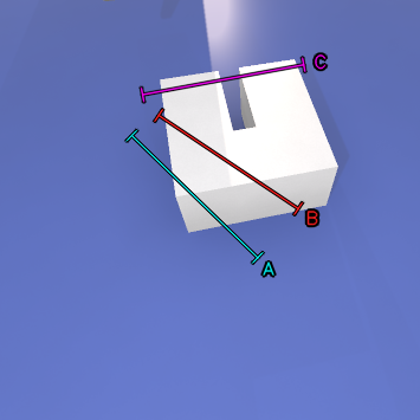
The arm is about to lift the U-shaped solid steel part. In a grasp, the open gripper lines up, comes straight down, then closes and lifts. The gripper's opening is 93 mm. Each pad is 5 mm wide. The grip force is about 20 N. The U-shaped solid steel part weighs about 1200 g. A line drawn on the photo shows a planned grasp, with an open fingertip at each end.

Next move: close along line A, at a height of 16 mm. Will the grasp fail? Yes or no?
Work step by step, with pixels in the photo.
Open fingertips: (131, 135) and (257, 257)
Way in: clear.
The fingers overlap it by 17 mm from their tips.
They meet a corner or a slope.
That's too steep for friction to hold.
Answer: Yes
